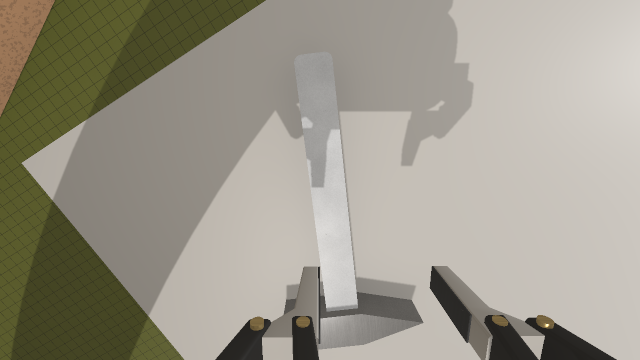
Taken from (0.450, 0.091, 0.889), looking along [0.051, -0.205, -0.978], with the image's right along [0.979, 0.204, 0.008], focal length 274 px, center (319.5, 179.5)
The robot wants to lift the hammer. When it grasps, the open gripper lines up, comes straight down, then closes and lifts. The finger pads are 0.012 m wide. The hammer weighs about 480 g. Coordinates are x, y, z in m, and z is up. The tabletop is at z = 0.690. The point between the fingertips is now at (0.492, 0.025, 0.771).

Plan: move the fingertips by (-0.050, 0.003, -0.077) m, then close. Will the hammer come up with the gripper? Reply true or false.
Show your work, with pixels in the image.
Open fingertips: (254, 203) and (325, 203)
Their height above the table: 0.004 m
Way in: a finger hits the hammer at (327, 217).
Answer: false

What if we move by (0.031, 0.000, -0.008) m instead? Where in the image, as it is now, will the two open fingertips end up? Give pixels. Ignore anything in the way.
(380, 280) and (483, 279)

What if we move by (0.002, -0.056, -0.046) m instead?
(306, 312) and (383, 312)

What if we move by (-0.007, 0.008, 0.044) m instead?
(303, 328) and (472, 327)
